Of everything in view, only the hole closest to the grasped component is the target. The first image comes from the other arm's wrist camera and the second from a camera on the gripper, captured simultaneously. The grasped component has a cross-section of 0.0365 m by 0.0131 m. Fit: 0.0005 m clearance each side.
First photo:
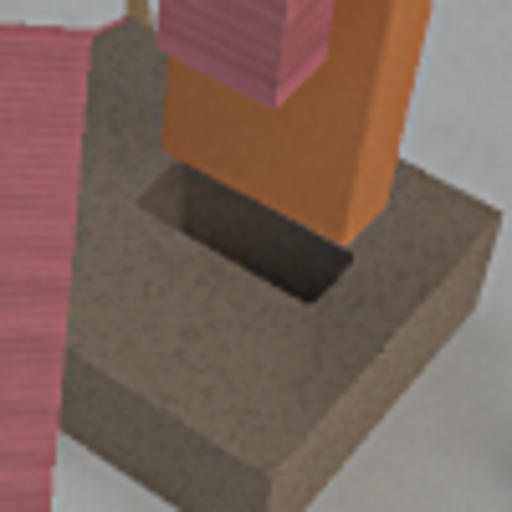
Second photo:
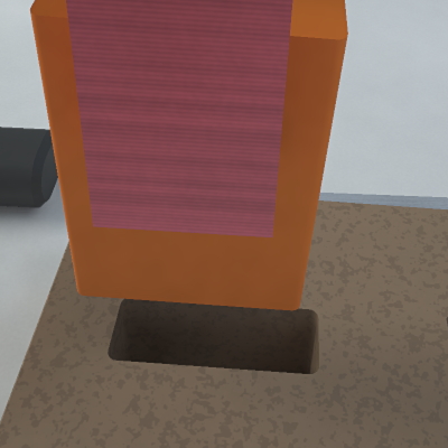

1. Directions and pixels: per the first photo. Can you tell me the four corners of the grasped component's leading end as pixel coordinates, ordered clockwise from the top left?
(157, 148), (203, 108), (389, 202), (346, 247)

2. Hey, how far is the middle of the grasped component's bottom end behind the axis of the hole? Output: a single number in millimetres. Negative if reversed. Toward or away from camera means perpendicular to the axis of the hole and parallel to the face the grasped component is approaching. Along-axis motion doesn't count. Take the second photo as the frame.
0.4

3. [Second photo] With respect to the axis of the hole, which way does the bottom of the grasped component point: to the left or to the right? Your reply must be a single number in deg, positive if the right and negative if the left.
-1

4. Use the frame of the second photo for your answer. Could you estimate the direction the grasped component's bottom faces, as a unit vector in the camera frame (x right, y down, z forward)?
[-0.07, 0.76, 0.64]

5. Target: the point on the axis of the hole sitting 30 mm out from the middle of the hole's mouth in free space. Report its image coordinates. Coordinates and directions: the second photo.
(219, 213)

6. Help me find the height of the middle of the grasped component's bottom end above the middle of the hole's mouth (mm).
16.6

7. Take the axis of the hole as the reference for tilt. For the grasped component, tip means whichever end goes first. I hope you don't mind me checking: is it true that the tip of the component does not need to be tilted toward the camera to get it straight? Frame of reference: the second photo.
No

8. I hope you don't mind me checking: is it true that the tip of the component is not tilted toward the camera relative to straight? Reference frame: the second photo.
Yes

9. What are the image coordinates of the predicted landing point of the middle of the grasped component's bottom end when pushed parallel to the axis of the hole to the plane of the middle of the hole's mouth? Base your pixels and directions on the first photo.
(263, 241)

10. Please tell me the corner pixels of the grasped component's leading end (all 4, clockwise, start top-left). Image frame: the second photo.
(93, 232), (300, 247), (300, 311), (75, 295)

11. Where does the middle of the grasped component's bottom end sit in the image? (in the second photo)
(192, 270)

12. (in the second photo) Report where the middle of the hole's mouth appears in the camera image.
(216, 333)

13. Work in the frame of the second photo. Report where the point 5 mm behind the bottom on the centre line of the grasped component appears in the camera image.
(193, 251)

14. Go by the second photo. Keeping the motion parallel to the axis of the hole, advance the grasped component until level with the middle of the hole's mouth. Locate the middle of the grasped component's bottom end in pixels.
(193, 332)

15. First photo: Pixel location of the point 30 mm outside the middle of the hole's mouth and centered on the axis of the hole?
(256, 104)

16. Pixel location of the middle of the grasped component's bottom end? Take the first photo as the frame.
(271, 175)

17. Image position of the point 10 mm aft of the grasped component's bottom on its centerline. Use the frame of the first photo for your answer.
(278, 128)

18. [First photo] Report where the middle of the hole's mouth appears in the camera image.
(243, 229)

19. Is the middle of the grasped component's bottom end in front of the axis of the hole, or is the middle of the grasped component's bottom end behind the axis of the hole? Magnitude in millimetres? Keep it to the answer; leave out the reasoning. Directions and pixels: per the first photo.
2.1 mm in front
